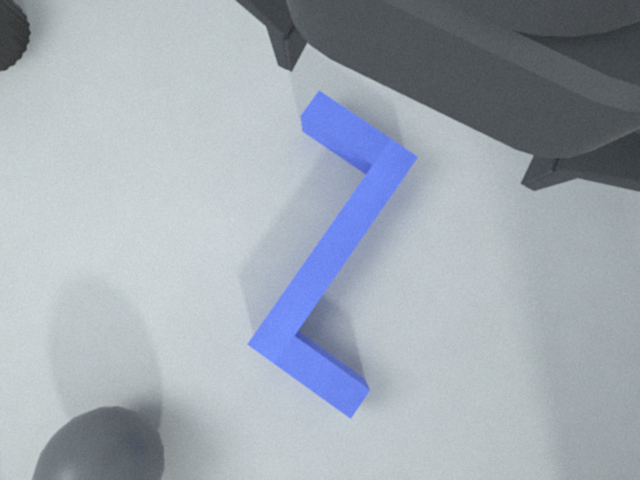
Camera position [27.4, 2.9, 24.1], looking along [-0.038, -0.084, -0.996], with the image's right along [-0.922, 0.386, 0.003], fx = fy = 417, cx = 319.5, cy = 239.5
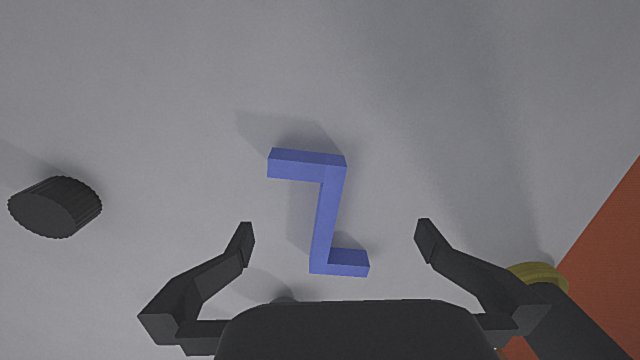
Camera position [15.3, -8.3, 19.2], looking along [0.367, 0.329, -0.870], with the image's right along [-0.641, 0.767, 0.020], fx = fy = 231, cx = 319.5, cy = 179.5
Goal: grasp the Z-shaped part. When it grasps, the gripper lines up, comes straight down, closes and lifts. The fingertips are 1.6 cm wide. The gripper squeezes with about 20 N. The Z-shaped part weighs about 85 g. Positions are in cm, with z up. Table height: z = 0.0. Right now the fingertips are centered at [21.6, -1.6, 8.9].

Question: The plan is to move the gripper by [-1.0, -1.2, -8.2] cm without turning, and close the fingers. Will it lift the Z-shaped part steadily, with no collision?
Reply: No
